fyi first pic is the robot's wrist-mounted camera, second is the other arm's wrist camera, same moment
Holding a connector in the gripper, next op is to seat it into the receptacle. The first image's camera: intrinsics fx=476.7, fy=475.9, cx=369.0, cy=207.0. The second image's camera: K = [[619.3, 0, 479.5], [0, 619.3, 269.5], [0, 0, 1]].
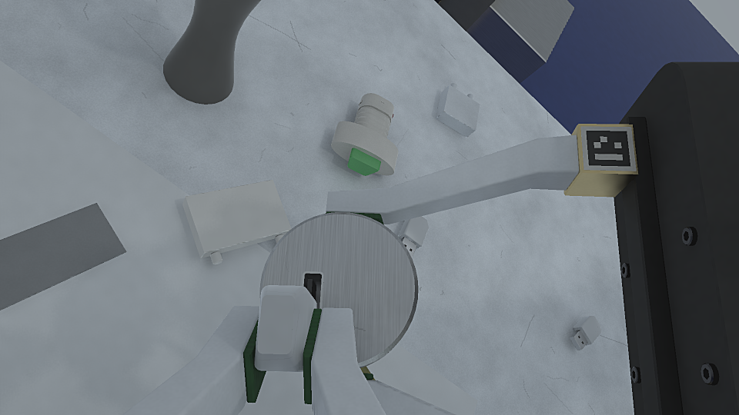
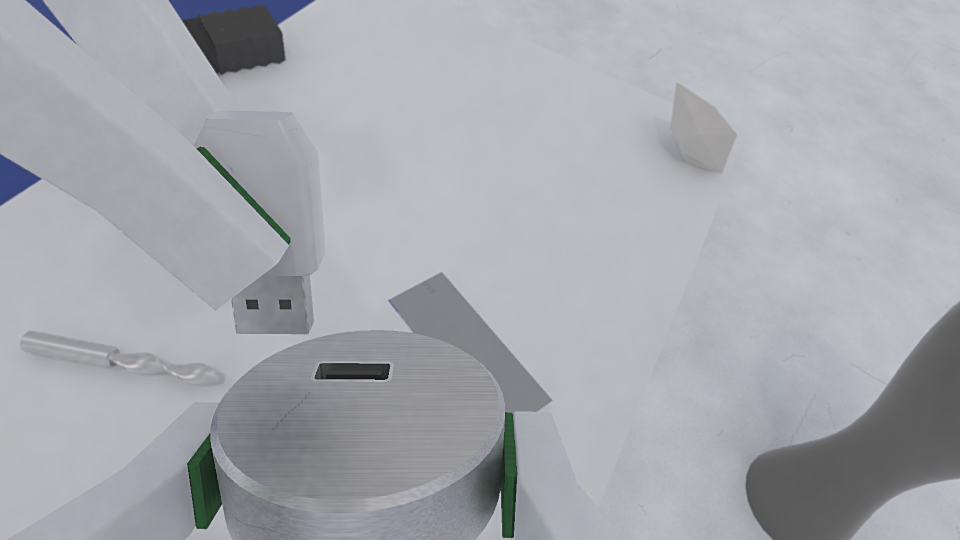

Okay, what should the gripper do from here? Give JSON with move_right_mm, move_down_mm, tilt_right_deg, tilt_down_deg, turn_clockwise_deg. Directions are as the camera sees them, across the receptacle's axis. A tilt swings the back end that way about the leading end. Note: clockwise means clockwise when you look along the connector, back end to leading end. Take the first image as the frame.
{"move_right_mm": 1.3, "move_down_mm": -12.6, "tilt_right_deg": 0, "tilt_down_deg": 0, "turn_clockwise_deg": 0}

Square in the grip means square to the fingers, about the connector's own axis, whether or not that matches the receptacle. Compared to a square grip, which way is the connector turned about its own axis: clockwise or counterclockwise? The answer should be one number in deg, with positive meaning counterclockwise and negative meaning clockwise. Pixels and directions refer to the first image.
0
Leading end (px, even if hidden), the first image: x=301, y=337
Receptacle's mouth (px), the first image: x=311, y=294
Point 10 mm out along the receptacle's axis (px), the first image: x=307, y=289
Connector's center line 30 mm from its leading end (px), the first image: x=281, y=326
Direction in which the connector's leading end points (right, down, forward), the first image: [0.00, 0.33, 0.94]
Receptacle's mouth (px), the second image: x=353, y=371
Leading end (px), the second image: x=276, y=328
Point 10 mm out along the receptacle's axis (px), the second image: x=349, y=321
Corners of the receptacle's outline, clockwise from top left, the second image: x=319, y=363, x=390, y=363, x=387, y=380, x=313, y=379
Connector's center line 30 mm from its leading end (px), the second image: x=255, y=153
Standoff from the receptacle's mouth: 8.0 mm
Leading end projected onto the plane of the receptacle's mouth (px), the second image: x=280, y=368
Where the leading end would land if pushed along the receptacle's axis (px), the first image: x=305, y=339
